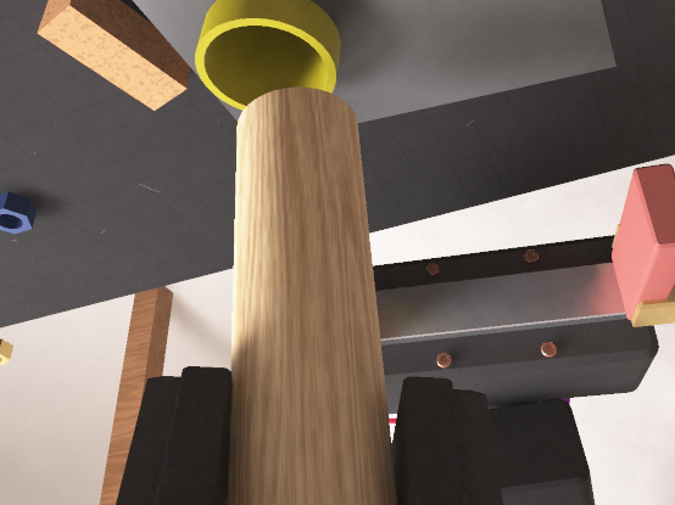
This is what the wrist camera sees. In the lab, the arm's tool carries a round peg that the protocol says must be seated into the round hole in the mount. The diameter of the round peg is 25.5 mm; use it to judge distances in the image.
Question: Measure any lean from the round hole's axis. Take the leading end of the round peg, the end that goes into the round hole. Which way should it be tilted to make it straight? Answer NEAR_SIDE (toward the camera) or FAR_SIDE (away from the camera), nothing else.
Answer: NEAR_SIDE
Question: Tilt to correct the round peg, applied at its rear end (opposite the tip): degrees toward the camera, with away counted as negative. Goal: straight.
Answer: -4.3°
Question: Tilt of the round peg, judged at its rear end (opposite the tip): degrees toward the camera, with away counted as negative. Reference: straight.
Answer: 4.3°
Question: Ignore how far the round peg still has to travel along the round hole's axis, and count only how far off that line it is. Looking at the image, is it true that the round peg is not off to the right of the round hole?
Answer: No
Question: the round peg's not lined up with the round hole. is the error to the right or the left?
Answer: to the right
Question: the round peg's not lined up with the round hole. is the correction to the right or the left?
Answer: to the left
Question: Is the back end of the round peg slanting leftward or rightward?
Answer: It slants rightward.
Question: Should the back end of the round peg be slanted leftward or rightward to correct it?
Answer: It should be slanted leftward.
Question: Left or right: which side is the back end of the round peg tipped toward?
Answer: Right
